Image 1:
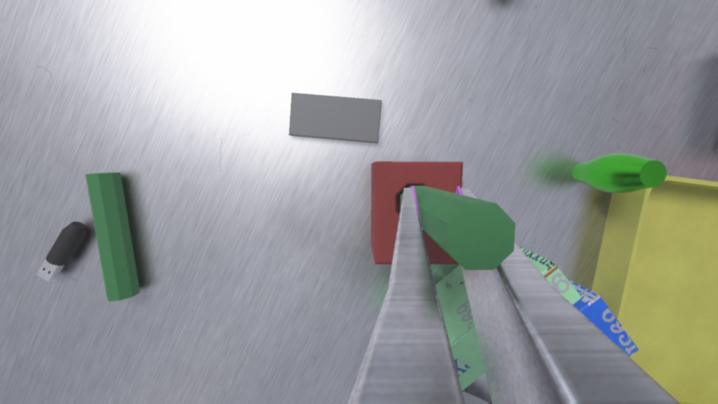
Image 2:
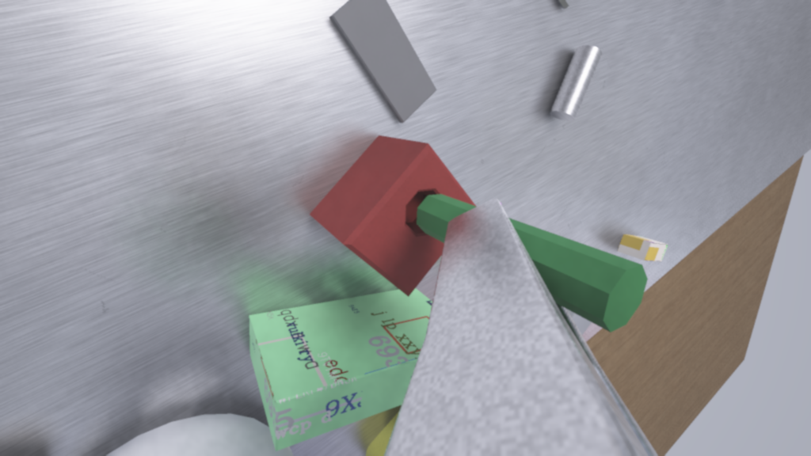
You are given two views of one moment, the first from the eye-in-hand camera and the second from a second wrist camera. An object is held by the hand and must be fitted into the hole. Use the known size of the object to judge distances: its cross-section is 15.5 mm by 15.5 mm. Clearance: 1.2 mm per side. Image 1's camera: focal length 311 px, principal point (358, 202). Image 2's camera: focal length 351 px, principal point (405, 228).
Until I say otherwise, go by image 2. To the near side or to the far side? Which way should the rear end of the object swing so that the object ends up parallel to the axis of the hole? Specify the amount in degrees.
0.1° to the far side

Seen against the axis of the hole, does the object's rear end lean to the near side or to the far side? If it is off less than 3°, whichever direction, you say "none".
none
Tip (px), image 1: (416, 202)
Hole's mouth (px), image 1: (415, 203)
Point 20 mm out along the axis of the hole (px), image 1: (424, 208)
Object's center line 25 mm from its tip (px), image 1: (429, 209)
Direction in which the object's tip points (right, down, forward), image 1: [-0.01, -0.10, 0.99]
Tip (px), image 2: (433, 213)
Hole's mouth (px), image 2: (425, 212)
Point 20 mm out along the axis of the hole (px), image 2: (456, 226)
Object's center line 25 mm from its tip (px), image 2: (475, 232)
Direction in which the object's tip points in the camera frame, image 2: [-0.51, -0.29, 0.81]
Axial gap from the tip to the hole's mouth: 4.5 mm
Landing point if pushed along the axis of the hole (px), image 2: (427, 210)
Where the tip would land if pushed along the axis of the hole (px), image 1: (414, 201)
